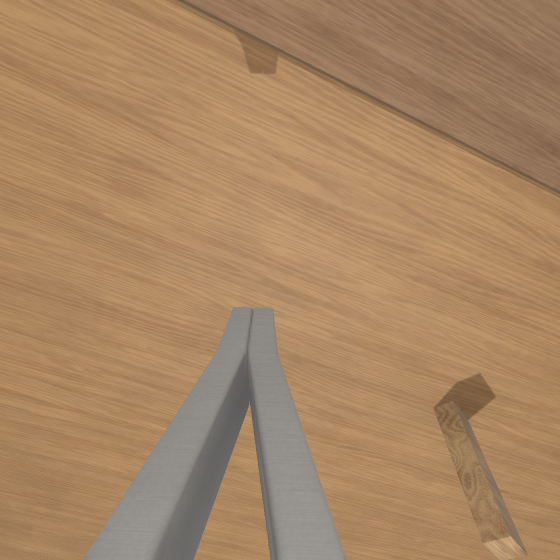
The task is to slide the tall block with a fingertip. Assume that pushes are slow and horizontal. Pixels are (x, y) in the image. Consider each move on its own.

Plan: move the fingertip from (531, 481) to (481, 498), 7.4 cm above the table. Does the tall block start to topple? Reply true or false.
true

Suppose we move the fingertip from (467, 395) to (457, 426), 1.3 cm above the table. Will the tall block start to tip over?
No.
